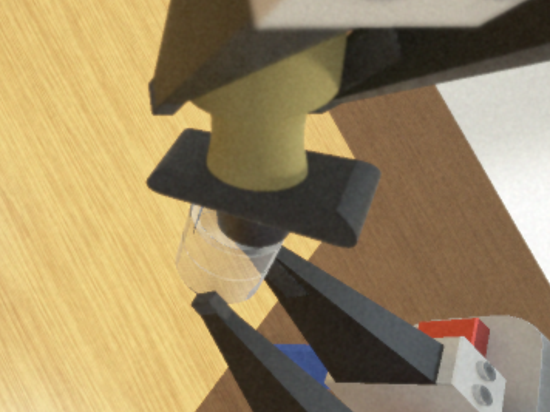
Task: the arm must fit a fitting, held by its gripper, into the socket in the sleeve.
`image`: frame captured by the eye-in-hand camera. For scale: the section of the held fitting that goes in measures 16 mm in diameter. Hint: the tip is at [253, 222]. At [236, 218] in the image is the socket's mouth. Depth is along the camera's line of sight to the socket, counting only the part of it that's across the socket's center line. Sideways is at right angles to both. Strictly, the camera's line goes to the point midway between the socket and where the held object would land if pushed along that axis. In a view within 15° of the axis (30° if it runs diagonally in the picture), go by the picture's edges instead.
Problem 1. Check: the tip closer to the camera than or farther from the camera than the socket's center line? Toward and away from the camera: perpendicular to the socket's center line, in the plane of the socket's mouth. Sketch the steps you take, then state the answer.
Tip at [253, 222], socket at [236, 218]
Gap along the axis ≈ 7.5 mm
Pushed straight in, it lands at [244, 241]
Its miss has a component of 18.0 px closer to the camera
Scale that way ≈ 2.94 px/mm
Offset = 18.0 / 2.94 = 6.1 mm
Answer: Closer
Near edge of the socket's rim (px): [225, 243]
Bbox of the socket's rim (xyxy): [199, 192, 275, 247]
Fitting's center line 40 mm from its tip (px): [257, 81]
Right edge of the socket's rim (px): [274, 233]
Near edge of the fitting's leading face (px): [244, 245]
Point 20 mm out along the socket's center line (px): [258, 165]
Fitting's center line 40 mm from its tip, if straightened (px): [312, 88]
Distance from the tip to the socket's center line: 7.2 mm
